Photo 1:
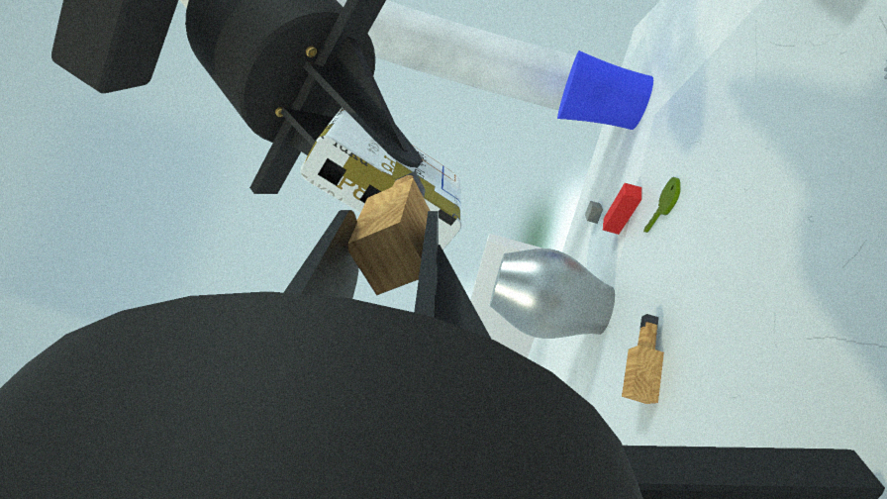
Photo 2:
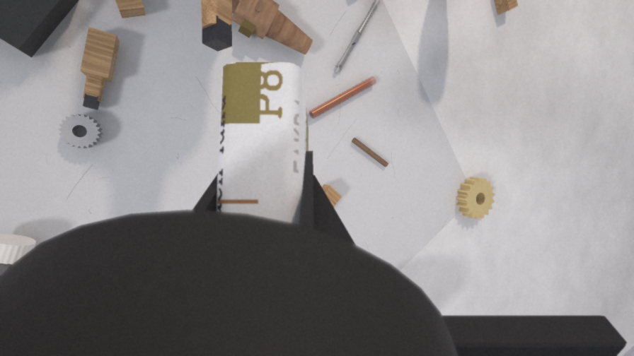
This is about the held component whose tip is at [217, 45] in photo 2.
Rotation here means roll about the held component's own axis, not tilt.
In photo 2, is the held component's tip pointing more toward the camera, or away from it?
toward

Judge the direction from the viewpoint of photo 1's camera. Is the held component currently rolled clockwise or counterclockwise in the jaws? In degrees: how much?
25° counterclockwise

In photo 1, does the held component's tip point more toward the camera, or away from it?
away

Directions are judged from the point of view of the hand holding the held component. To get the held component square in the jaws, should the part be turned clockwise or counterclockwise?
clockwise
